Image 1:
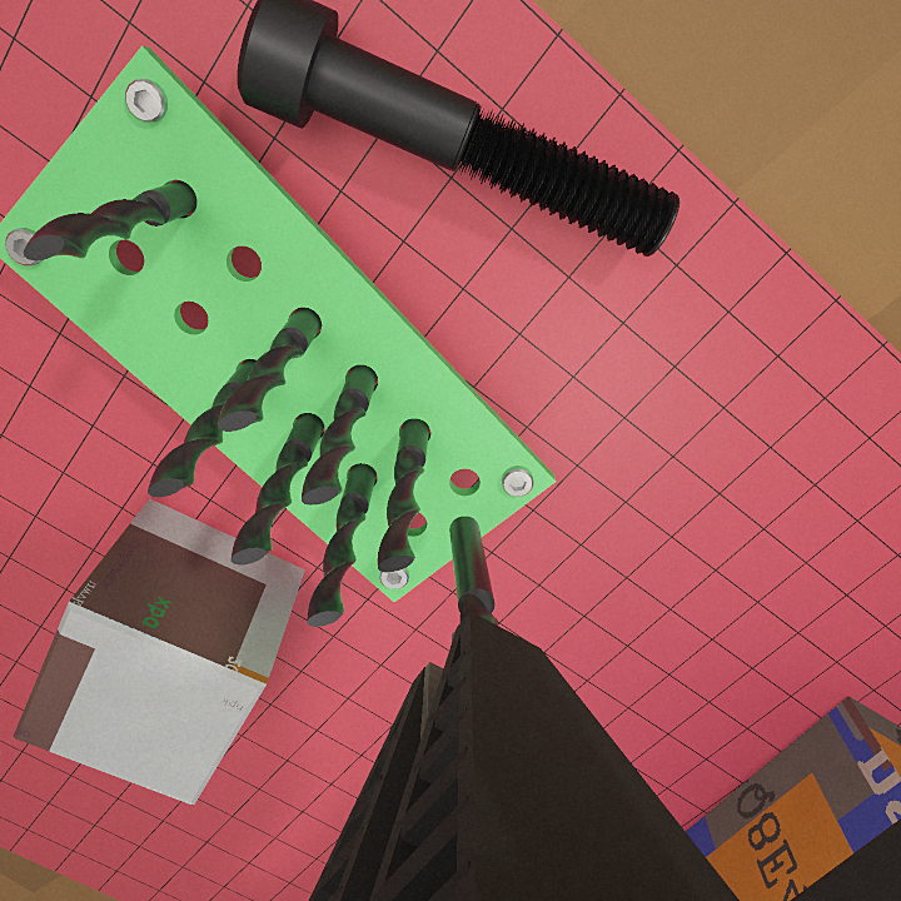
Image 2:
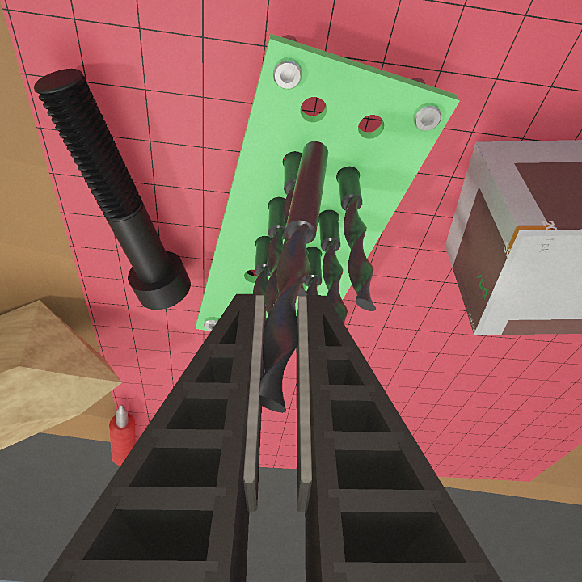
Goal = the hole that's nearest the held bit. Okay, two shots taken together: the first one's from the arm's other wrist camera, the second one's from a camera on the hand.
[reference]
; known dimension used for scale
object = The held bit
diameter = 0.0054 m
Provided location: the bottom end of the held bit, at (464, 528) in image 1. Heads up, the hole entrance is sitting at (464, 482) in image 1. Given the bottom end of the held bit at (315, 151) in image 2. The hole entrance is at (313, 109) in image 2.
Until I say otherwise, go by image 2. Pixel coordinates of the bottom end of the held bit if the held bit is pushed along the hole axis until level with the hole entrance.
(313, 110)

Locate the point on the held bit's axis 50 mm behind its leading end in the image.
(279, 345)

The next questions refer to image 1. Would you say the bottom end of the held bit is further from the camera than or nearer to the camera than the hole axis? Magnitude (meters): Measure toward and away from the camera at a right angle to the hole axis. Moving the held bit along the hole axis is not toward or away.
nearer, 0.0001 m

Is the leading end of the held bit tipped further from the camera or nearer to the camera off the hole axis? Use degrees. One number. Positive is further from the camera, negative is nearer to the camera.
7

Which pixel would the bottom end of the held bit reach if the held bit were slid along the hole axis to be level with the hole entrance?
(464, 481)

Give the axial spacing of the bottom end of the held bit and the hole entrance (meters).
0.0176 m

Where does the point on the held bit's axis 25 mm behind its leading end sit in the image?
(475, 601)

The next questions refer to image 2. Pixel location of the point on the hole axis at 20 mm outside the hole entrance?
(316, 157)

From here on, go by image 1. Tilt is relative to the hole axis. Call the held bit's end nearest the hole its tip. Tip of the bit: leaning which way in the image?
Left

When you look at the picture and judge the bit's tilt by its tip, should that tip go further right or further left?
The tip should go further right.

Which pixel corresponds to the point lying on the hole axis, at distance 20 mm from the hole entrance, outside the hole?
(464, 536)
